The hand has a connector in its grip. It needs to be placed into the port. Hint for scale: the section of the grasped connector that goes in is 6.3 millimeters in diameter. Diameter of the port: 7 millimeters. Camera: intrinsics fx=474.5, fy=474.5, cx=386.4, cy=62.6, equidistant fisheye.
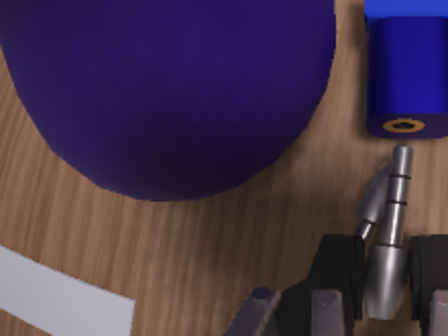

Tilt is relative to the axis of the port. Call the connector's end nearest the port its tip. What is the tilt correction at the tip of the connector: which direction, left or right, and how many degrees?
Left, 8°
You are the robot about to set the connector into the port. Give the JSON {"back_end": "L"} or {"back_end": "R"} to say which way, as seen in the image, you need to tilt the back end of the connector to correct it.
{"back_end": "R"}
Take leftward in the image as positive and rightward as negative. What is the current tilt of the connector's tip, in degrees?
-8°
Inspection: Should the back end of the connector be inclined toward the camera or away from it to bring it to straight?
The back end should be inclined 3° toward the camera.
